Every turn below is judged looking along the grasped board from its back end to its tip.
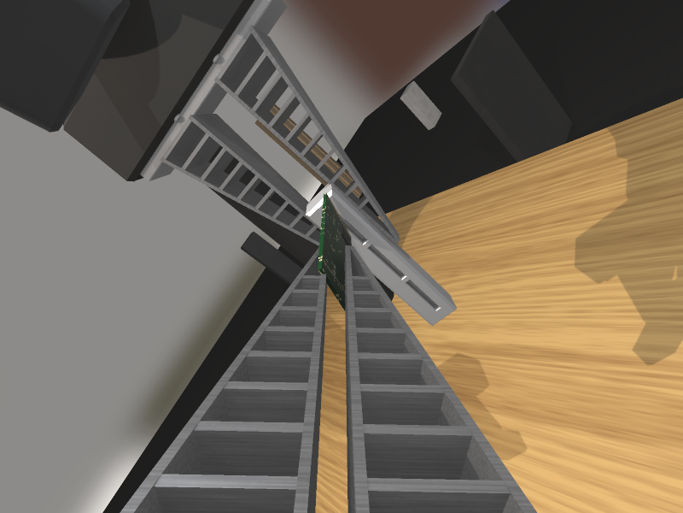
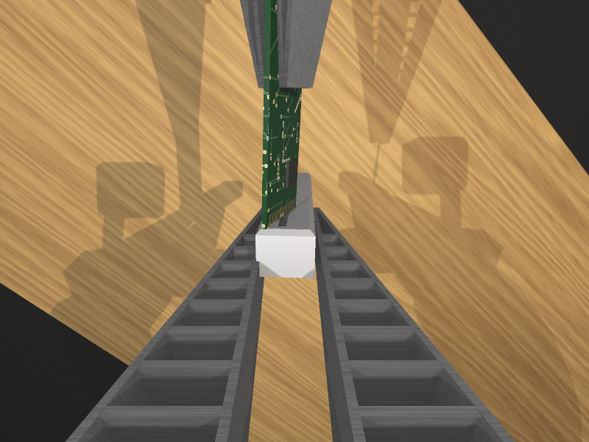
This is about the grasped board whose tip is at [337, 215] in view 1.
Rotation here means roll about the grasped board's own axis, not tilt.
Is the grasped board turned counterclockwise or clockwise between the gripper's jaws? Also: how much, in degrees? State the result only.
28° counterclockwise
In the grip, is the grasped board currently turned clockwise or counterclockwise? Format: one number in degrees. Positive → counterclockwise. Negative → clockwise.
28
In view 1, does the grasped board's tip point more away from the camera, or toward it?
away
